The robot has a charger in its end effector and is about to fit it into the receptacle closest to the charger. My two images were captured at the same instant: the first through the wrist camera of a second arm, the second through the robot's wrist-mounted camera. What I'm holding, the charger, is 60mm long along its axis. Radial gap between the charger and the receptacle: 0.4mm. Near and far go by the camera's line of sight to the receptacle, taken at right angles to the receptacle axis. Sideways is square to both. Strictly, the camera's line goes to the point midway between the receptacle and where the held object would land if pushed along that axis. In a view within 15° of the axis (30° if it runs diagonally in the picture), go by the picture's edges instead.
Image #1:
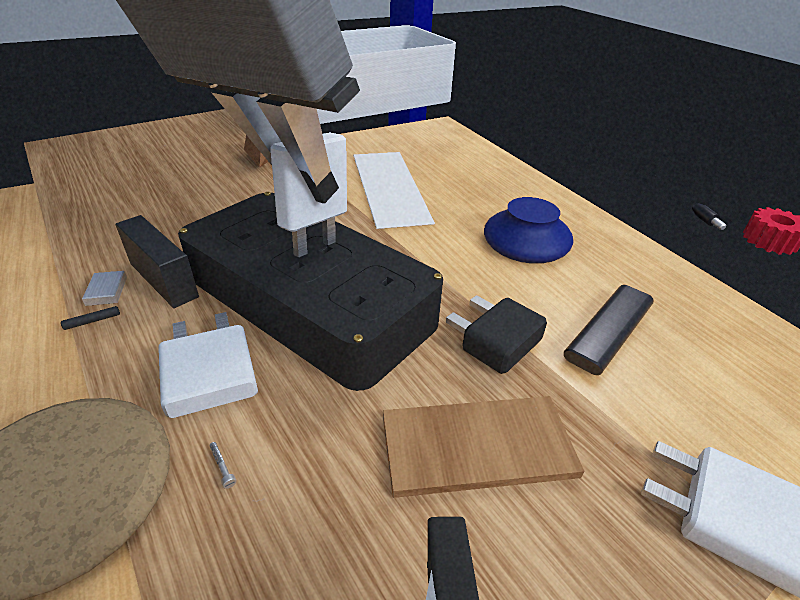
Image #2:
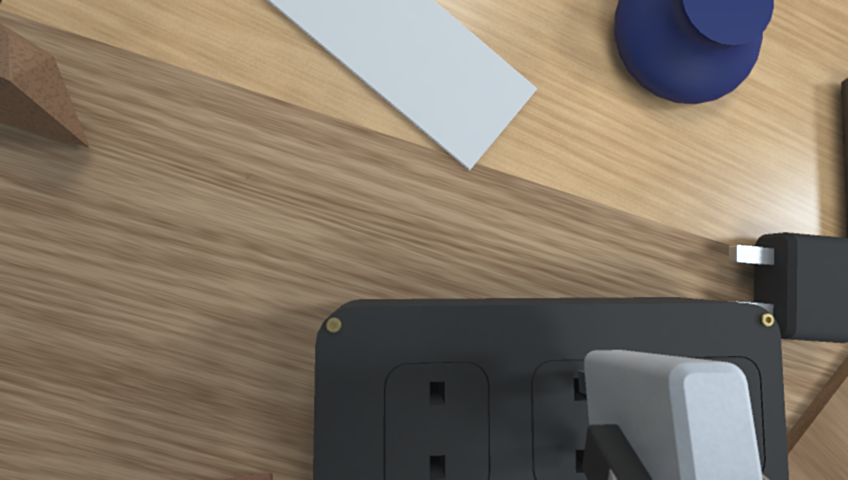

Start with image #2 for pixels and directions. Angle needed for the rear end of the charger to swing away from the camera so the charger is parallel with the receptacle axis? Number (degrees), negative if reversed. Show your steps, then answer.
If it were straight, the charger would be seen about 32° from end-on
It's seen about 23° from end-on
Its rear end leans 32 - 23 = 9° toward the camera, so its tip points away from the camera
So: 9
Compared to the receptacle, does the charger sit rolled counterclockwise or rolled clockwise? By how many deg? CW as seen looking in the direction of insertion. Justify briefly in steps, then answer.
Across its tip, its midline runs from (583, 370) to (592, 469)
Matched to the receptacle, that would run from (584, 370) to (591, 469)
So it's rolled about 0°
So: 0°
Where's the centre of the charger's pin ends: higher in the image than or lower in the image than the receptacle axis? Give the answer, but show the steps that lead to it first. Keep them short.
Tip at (587, 418), receptacle at (581, 424)
Gap along the axis ≈ 4.1 mm
Pushed straight in, it lands at (581, 414)
Its miss has a component of 8.5 px up in the image
Scale that way ≈ 3.2 px/mm
Offset = 8.5 / 3.2 = 2.7 mm
So: Higher
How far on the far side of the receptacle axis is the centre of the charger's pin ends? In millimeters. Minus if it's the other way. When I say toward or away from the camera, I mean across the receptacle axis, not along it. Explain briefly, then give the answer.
Image #2: tip at (587, 418), receptacle at (581, 424)
Image #1: tip at (315, 249), receptacle at (311, 257)
Let g be the gap along the axis, d the offset away from image #2's camera, and s the offset downward in image #2
s ≈ -2.7 mm
In image #2 it looks 0.4 mm out along the axis: 0.52 g + 0.85 d + 0.01 s = 0.4
In image #1 it looks 4.6 mm out along the axis: 0.83 g - 0.56 d - 0.03 s = 4.6
Solving: g = 4.1 mm, d = -2.0 mm
So: -2.0
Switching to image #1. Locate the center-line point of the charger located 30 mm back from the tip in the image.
(312, 197)
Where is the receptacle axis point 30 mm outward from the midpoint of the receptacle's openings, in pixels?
(307, 210)
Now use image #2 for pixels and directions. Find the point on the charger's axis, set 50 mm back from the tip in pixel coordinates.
(691, 475)
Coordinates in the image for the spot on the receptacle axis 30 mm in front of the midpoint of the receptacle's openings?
(640, 470)
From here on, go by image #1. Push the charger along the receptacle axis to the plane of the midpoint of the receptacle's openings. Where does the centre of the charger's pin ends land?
(316, 255)
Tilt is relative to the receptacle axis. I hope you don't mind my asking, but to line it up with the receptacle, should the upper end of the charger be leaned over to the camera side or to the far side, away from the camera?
Camera side
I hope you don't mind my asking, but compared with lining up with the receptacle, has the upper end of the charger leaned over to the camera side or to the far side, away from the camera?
Far side
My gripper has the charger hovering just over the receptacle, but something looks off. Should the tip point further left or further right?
Further right.
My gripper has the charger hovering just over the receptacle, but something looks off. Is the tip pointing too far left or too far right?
Too far left.
